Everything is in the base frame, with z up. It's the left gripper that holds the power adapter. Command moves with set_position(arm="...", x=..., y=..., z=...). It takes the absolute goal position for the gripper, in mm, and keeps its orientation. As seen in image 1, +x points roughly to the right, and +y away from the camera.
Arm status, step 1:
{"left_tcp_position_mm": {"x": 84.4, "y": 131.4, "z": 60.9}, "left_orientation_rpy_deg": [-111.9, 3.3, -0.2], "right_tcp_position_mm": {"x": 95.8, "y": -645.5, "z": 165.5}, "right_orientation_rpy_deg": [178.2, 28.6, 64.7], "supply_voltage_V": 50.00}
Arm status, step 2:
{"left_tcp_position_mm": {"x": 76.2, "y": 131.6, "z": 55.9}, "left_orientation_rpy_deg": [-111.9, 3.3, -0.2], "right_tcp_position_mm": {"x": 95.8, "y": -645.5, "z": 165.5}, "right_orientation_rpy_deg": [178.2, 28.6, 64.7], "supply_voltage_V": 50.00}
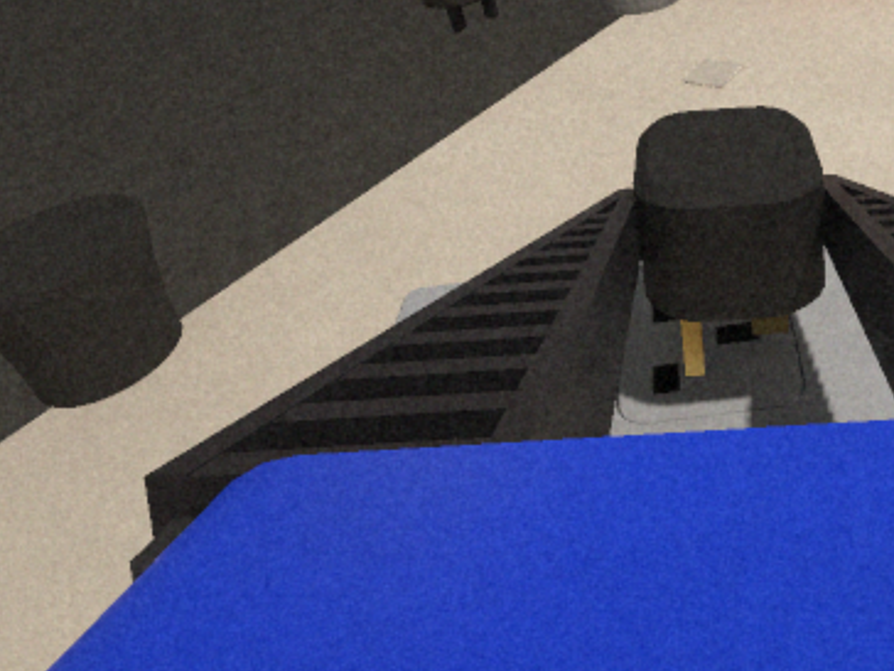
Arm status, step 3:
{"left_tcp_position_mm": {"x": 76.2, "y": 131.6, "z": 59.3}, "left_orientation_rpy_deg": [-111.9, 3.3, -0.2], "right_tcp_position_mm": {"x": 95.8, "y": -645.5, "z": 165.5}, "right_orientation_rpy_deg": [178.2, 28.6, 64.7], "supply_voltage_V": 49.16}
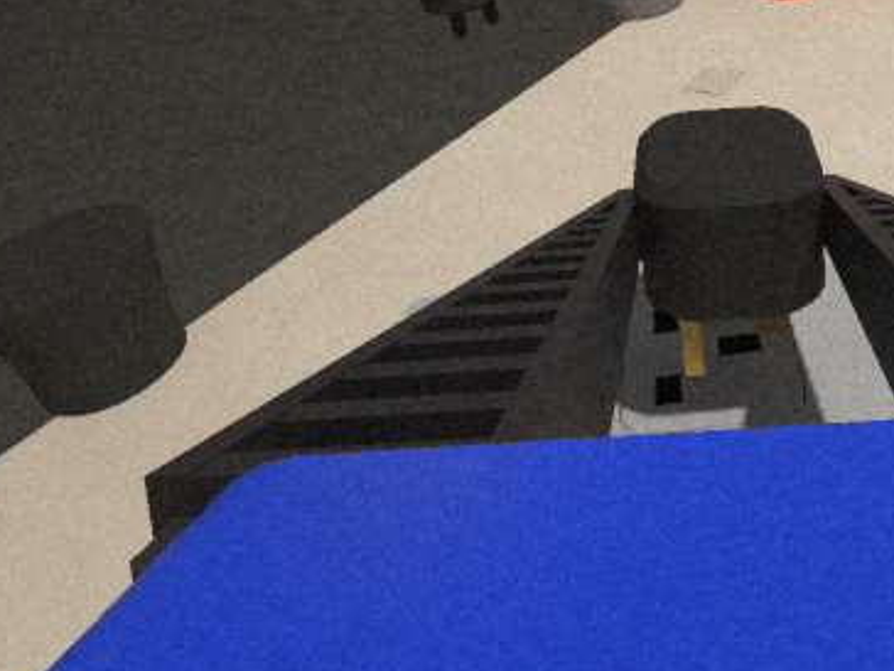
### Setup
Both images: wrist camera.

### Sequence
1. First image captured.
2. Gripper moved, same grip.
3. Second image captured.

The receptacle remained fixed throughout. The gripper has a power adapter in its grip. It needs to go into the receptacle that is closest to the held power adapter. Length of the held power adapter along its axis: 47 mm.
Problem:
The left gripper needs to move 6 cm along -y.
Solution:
set_position(arm="left", x=76.2, y=71.6, z=59.3)
